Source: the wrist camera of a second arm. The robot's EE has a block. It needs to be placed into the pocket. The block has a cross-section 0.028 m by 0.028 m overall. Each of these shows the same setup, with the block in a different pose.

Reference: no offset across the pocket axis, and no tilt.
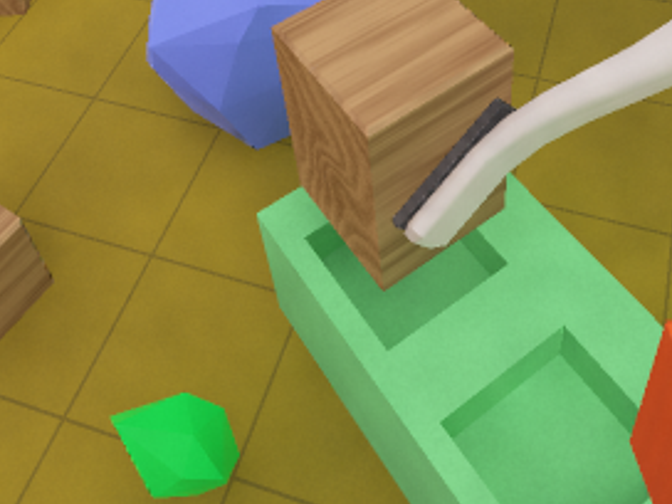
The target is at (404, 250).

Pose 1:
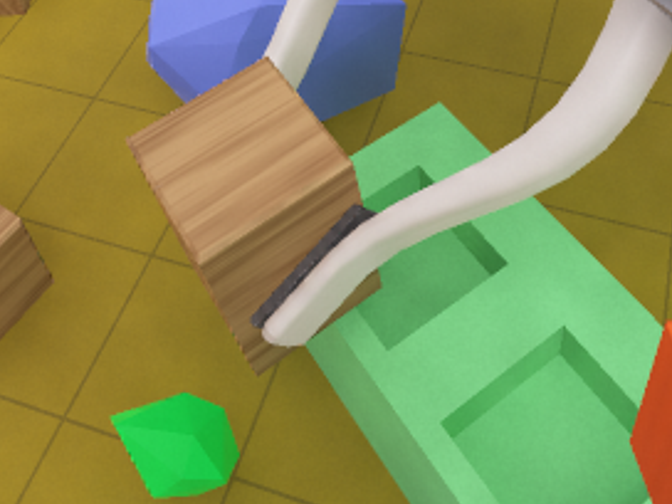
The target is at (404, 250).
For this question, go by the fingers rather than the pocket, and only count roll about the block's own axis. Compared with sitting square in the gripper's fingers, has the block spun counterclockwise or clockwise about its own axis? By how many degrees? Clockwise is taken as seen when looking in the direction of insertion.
0°
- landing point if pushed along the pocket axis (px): (287, 286)

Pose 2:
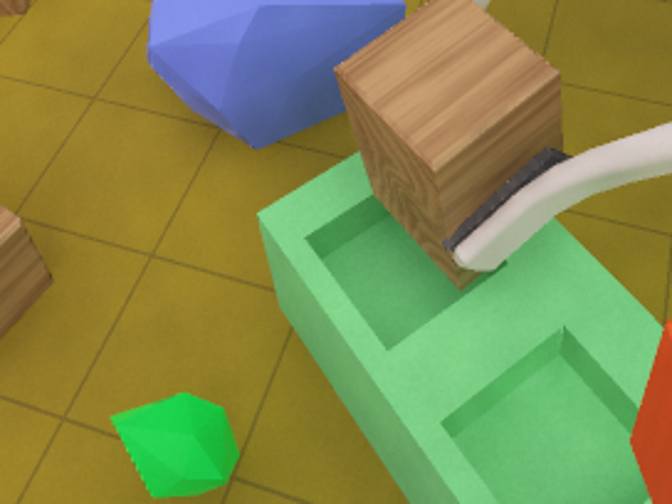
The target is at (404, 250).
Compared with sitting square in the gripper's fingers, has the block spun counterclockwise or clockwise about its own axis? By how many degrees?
counterclockwise, 15°
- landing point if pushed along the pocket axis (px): (467, 214)

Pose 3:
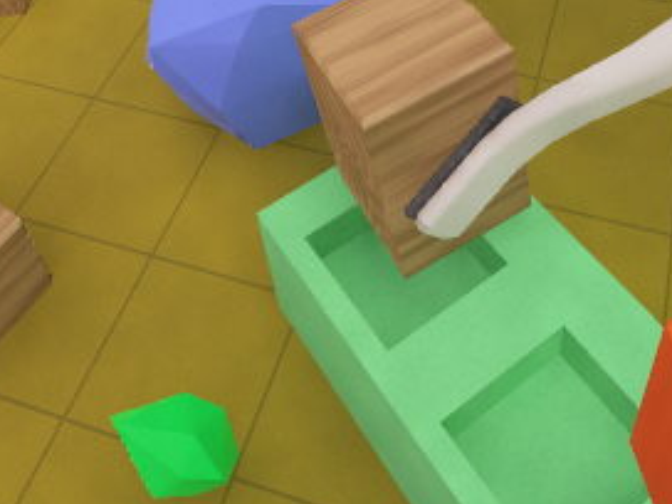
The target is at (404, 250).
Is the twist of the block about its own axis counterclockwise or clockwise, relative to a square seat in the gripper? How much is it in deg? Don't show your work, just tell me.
0°
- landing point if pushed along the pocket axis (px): (433, 228)

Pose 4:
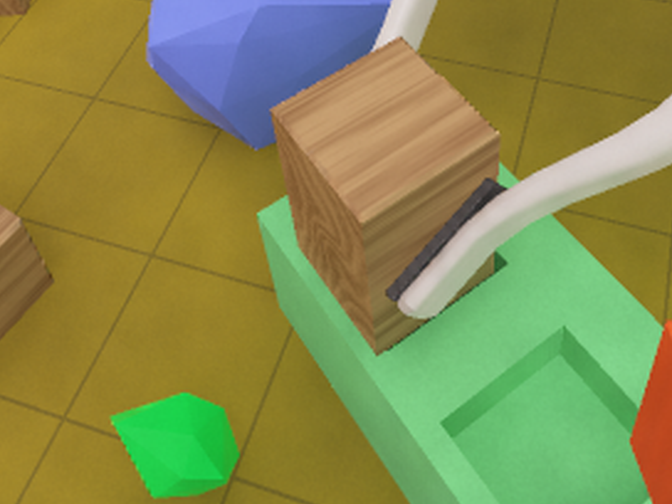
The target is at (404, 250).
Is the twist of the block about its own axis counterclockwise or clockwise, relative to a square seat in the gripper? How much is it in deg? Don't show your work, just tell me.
0°
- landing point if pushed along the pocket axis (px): (394, 267)
